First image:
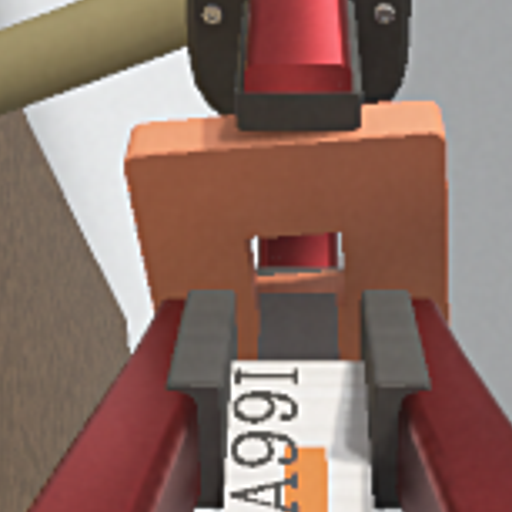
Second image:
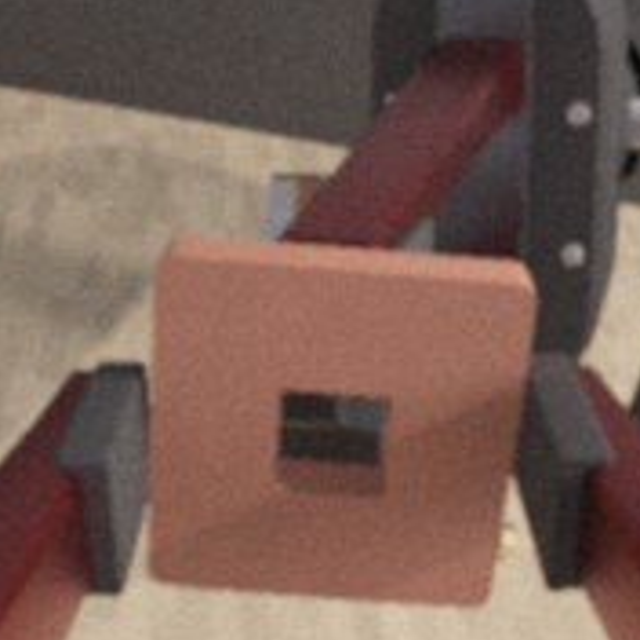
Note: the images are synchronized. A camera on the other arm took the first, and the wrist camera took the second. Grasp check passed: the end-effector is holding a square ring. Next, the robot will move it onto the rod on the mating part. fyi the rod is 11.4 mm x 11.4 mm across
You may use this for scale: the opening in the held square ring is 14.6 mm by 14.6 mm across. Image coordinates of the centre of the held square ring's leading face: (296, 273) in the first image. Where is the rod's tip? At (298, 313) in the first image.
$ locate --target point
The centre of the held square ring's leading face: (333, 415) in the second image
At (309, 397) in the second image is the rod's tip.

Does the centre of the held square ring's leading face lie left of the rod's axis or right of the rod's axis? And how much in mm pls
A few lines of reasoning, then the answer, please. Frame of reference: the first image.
Leading end at (296, 273), rod at (298, 313)
Gap along the axis ≈ 5.6 mm
Pushed straight on, it lands at (296, 296)
Its miss has a component of 1.6 px left
Scale that way ≈ 6.53 px/mm
Offset = 1.6 / 6.53 = 0.2 mm
So: 0.2 mm left

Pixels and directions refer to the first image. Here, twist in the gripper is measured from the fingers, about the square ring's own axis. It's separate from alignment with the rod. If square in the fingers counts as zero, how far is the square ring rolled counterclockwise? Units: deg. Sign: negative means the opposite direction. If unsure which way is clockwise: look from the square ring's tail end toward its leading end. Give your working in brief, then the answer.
Across its leading end, its midline runs from (146, 283) to (449, 262)
Square in the fingers, that would run from (145, 272) to (448, 272)
So it's rolled about 5° clockwise
So: -5

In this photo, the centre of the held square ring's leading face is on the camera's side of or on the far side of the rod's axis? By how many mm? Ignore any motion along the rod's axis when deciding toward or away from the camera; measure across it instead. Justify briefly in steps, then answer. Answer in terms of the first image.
The first image: leading end at (296, 273), rod at (298, 313)
The second image: leading end at (333, 415), rod at (309, 397)
Let g be the gap along the axis, d the offset away from the first image's camera, and s the offset to the right in the first image
s ≈ -0.2 mm
In the first image it looks 6.2 mm out along the axis: 0.66 g - 0.75 d = 6.2
In the second image it looks 3.3 mm across the axis (right is positive): -1.0 d - 0.05 s = 3.3
Solving: g = 5.7 mm, d = -3.3 mm
So: 3.3 mm to the camera's side

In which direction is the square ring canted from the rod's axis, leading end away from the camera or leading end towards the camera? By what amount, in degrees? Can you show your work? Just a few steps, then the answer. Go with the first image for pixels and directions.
Leading end at (296, 273)
10 mm back along its center line: (296, 235)
If it were straight, that would be at (296, 234)
The difference has a component of 1.0 px away from the camera
At about 4.89 px/mm, that's 1.0 / 4.89 = 0.2 mm
Its tail end leans asin(0.2 / 10) = 1° that way, so its leading end points towards the camera
So: 1° towards

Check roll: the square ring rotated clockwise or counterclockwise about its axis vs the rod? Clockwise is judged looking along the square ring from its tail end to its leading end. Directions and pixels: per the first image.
Clockwise

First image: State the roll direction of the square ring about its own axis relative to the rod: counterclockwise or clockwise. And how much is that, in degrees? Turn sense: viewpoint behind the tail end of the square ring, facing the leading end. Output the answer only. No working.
5° clockwise

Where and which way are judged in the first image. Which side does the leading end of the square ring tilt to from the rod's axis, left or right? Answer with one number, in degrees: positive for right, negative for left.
0

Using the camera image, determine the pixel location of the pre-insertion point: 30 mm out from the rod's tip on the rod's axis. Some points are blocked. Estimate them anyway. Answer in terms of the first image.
(298, 198)

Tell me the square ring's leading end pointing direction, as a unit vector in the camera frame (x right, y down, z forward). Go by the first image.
[0.00, 0.57, -0.82]

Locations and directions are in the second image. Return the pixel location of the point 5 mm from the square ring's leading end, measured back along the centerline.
(332, 431)

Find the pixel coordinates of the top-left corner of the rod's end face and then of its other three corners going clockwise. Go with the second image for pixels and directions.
(282, 372), (335, 372), (335, 420), (283, 421)

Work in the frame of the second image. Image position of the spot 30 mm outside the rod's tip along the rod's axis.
(306, 500)

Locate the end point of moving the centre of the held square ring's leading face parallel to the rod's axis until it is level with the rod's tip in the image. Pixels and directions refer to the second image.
(333, 398)
